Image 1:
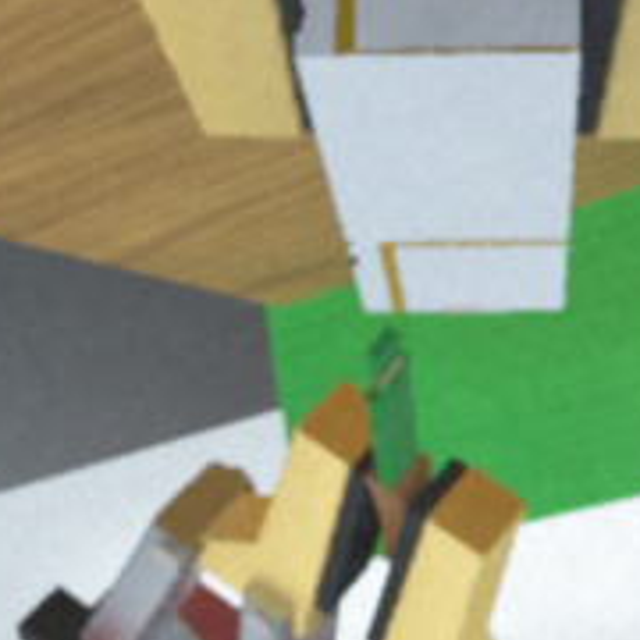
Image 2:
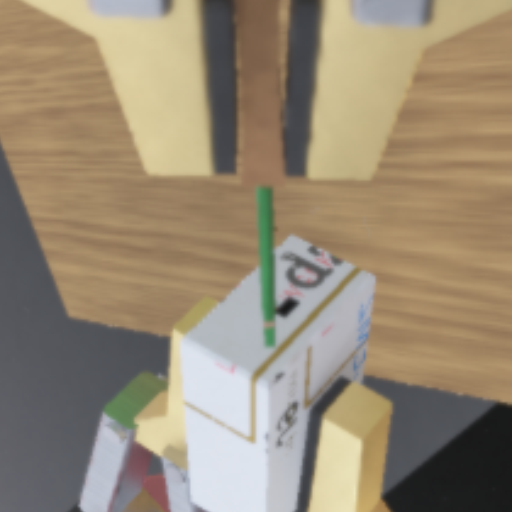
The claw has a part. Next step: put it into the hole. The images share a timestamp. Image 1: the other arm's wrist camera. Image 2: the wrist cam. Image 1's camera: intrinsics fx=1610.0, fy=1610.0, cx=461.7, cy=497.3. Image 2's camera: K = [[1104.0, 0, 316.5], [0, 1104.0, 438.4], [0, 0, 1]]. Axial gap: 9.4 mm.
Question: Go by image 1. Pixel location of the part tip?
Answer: (382, 342)

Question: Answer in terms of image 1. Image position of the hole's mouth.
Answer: (452, 148)

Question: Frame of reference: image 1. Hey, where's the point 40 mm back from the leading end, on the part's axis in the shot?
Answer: (402, 493)

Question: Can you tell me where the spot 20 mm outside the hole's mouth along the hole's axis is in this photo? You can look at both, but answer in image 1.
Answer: (461, 240)

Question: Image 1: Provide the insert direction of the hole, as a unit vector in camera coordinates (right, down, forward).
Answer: [-0.04, -0.23, -0.97]

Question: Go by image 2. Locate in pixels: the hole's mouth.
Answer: (287, 307)

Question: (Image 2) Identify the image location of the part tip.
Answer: (269, 338)

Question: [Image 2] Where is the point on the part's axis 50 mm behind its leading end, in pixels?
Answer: (259, 32)

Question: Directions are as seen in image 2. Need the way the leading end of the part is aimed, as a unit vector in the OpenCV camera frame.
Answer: [-0.01, 0.53, 0.85]

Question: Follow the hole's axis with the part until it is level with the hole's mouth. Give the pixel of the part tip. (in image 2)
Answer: (268, 382)

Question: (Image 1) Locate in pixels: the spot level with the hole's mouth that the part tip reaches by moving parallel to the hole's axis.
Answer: (372, 305)

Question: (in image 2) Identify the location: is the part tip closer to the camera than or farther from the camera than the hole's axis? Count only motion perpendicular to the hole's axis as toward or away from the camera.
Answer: closer

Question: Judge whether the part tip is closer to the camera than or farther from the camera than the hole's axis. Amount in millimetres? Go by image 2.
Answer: closer, 15 mm

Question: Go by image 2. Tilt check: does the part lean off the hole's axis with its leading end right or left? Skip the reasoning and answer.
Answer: right

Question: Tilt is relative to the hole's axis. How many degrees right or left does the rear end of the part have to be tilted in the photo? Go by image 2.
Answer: 2° right.

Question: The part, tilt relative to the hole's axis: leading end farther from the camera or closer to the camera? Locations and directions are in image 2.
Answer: farther

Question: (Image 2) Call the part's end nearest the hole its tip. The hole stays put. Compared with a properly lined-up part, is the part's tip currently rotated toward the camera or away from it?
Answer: The tip is rotated 6° away from the camera.

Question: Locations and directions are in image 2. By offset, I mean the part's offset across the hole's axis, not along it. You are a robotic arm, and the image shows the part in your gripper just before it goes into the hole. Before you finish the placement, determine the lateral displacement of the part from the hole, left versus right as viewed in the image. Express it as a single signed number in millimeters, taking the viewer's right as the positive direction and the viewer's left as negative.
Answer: -2 mm

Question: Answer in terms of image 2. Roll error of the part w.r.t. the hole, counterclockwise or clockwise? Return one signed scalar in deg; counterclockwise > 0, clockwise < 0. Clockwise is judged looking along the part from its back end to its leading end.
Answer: 35
